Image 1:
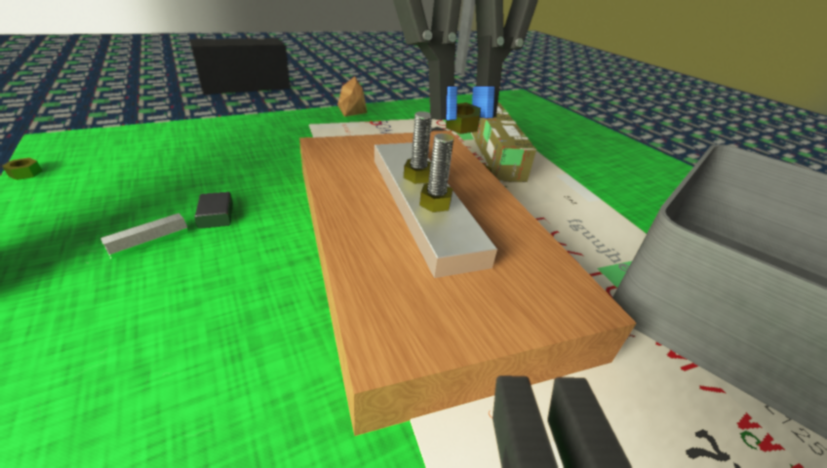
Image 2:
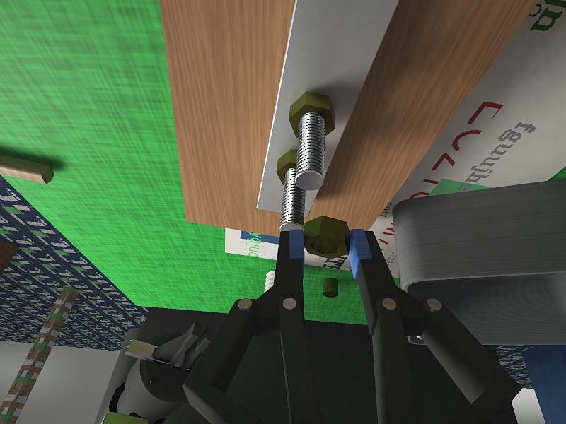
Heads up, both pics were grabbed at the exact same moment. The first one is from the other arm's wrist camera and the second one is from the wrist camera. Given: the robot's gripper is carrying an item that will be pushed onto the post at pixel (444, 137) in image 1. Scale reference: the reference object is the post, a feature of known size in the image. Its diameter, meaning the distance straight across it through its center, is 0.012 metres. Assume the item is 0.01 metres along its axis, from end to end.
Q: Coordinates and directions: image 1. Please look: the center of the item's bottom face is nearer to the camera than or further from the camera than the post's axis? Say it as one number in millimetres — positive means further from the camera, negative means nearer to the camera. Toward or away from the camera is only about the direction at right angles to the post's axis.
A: 15.5
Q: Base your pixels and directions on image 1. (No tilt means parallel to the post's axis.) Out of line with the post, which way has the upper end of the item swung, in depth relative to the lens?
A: Toward the lens
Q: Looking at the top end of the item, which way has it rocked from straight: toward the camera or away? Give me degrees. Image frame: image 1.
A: Toward the camera, 6°
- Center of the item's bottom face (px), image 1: x=462, y=125
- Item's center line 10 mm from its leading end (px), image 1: x=463, y=110
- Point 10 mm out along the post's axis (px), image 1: x=446, y=120
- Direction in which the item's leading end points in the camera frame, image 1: [0.00, 0.75, 0.67]
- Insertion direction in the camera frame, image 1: [-0.08, 0.81, 0.59]
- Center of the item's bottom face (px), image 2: x=328, y=228
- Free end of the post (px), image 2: x=291, y=229
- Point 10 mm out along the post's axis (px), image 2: x=289, y=247
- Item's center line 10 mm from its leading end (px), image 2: x=325, y=247
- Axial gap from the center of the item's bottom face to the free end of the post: 2.2 mm
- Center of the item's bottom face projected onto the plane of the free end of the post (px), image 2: x=328, y=224
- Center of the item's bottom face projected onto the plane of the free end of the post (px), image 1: x=462, y=129
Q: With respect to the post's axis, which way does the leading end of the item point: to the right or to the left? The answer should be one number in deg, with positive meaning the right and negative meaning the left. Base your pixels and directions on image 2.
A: 7
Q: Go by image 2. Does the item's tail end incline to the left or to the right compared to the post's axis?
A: Left
